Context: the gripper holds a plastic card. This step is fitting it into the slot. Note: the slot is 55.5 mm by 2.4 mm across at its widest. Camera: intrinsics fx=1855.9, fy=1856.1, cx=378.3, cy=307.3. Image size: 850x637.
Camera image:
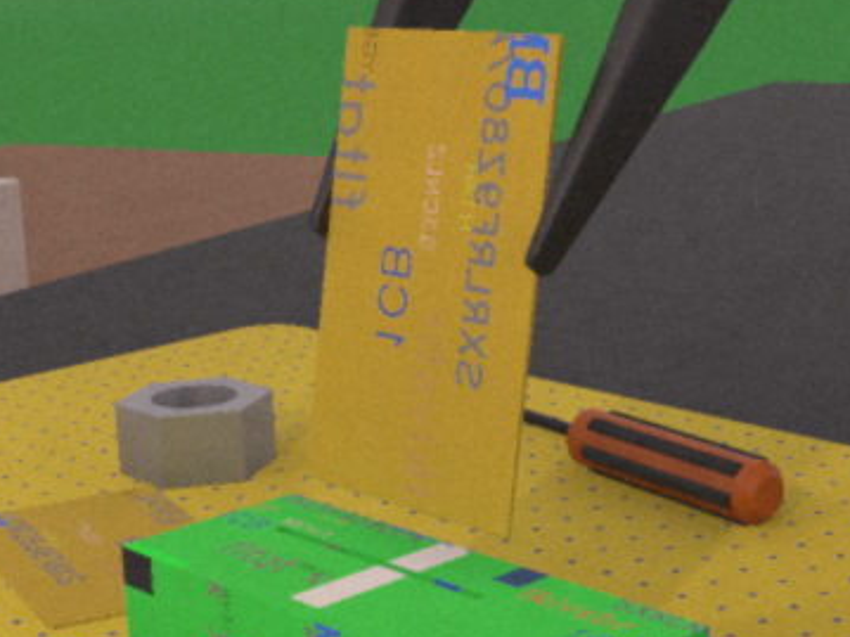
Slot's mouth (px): (374, 560)
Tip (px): (401, 505)
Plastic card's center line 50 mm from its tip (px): (429, 232)
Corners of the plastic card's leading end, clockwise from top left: (309, 477), (313, 477), (504, 537), (500, 537)
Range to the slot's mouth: 34.1 cm
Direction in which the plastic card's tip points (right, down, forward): [-0.10, 0.99, 0.09]
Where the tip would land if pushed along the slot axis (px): (404, 556)
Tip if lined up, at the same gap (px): (371, 510)
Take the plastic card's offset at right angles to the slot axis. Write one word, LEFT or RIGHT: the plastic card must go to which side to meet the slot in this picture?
LEFT
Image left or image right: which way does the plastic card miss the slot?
Image right
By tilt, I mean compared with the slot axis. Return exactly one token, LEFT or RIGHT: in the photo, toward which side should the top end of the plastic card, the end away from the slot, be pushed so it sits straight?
LEFT
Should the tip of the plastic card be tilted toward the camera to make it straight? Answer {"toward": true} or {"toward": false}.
{"toward": false}
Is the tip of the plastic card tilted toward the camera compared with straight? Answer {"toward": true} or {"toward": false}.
{"toward": true}
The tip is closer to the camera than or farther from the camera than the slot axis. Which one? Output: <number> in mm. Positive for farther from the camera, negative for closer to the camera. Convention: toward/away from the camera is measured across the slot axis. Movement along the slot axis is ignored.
+1.8
